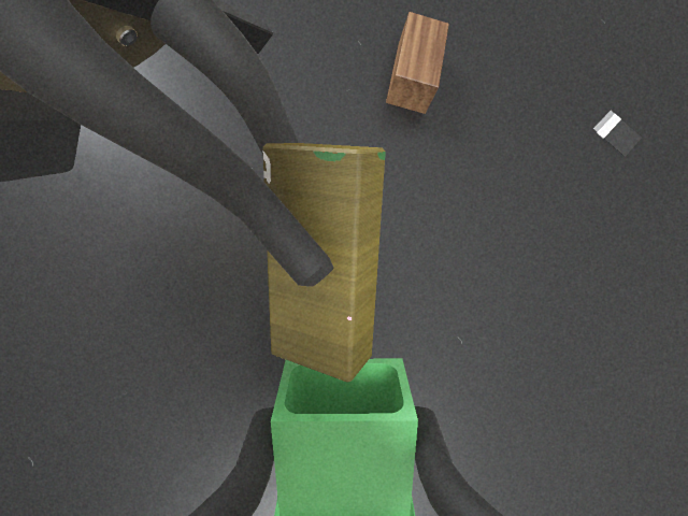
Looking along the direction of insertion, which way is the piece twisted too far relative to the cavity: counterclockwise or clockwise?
clockwise
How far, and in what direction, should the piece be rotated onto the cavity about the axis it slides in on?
28.1 degrees counterclockwise
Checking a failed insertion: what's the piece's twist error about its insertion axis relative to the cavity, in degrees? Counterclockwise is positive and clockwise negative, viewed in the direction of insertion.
-28.1°
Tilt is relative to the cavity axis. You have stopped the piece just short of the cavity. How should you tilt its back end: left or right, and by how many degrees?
Left, 2.1°
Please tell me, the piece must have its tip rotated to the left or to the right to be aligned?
To the right.
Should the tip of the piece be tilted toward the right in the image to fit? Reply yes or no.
yes
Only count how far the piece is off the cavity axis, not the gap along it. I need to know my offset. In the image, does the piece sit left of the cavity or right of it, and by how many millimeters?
Left of it, 5.3 mm
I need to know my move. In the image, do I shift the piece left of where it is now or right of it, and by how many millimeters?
Right of it, 5.3 mm
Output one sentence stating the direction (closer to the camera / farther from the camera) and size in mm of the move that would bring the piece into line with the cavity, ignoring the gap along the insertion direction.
Move it 2.3 mm closer to the camera.
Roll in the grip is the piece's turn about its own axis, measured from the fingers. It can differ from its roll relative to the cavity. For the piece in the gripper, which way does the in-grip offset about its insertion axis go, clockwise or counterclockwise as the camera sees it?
clockwise
